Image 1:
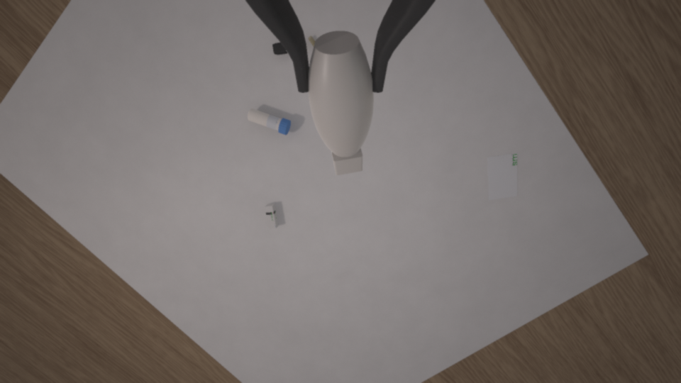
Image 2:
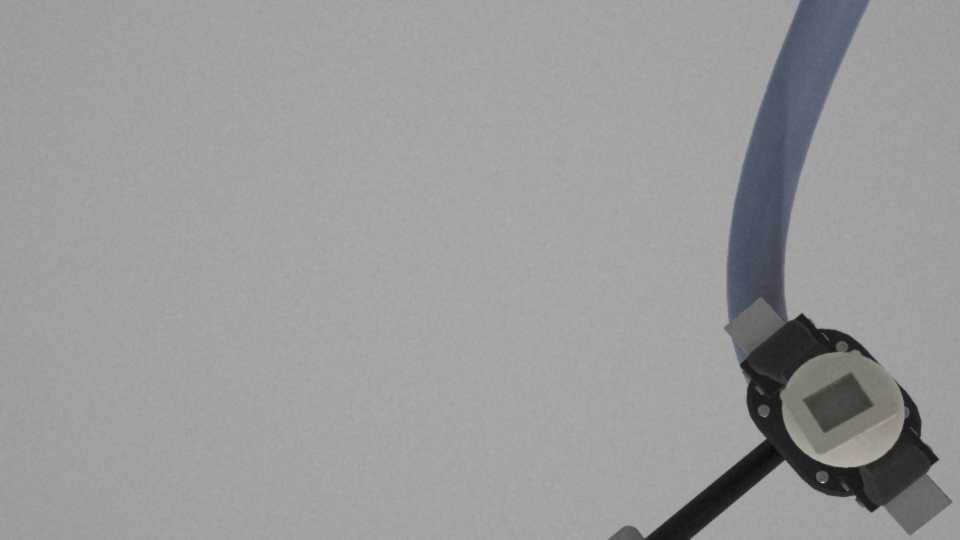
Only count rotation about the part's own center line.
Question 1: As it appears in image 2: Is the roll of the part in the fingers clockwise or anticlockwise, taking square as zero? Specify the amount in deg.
clockwise, 9.3 degrees
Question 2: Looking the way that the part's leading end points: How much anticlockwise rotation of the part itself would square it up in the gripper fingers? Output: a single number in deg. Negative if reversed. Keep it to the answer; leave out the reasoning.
-9.3
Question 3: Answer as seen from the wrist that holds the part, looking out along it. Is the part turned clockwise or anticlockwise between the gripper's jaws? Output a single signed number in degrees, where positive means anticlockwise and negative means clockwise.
9.3
